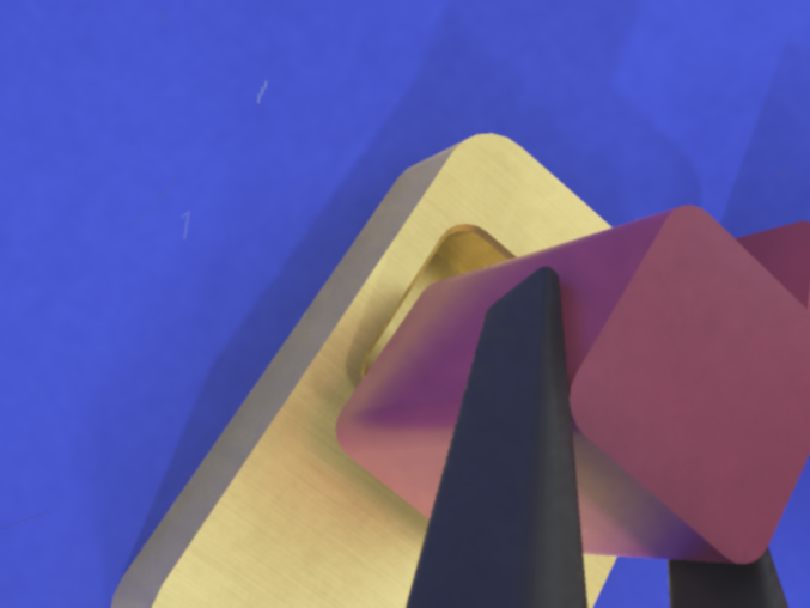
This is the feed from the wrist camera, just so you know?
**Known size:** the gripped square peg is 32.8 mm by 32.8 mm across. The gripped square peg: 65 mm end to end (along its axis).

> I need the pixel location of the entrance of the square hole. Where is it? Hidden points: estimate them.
(485, 356)

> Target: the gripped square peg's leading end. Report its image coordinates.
(458, 412)

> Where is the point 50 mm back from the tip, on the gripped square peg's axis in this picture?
(641, 389)

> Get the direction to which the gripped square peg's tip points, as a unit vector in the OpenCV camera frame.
[-0.54, 0.21, 0.82]

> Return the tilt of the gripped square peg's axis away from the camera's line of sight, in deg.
28 degrees

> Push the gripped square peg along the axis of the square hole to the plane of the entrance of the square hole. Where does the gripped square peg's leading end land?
(439, 414)

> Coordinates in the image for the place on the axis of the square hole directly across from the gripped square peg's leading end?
(504, 353)

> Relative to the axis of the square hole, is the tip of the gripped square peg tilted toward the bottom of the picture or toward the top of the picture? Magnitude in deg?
0 degrees

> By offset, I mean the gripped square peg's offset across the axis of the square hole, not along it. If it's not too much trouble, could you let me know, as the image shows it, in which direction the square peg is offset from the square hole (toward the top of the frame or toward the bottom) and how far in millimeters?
Toward the bottom of the frame, 8.2 mm

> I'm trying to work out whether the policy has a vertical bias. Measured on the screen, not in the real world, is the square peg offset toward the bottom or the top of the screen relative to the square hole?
Bottom

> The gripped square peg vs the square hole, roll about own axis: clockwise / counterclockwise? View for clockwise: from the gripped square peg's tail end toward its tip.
clockwise

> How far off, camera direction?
10.2 mm too close to the camera.

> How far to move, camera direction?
10.2 mm away from the camera.

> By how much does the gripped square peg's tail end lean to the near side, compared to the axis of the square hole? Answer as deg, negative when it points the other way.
0
